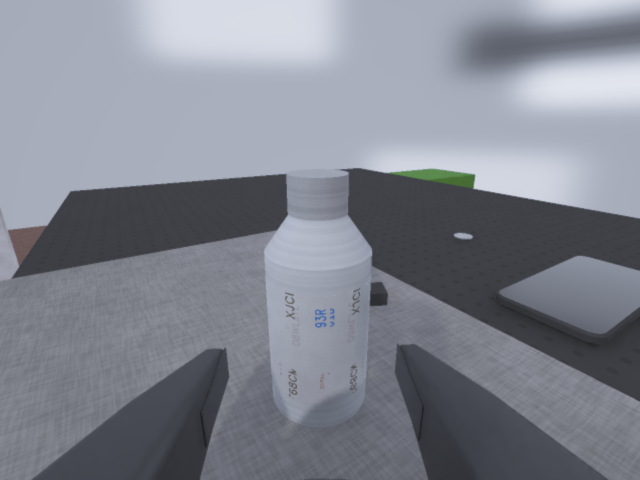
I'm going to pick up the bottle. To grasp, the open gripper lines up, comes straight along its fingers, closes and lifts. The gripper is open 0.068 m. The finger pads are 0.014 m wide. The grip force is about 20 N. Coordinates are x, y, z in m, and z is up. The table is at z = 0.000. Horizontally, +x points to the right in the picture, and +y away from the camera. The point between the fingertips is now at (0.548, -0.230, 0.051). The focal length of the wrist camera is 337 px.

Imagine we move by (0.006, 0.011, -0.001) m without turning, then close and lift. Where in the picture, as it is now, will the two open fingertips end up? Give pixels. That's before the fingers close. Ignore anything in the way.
(248, 347) and (403, 344)

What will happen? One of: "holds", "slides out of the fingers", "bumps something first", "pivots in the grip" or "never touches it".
never touches it

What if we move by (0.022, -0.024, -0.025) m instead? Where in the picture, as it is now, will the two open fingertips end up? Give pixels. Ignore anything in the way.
(277, 464) and (465, 458)

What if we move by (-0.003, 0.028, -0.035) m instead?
(242, 381) and (374, 378)

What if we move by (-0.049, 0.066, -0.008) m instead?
(175, 299) and (289, 297)

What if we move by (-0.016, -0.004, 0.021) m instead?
(177, 323) and (360, 319)

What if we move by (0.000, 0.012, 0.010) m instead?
(233, 323) and (391, 320)

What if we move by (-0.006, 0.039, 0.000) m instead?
(235, 310) and (367, 308)

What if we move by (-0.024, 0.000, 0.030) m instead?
(155, 295) and (337, 292)
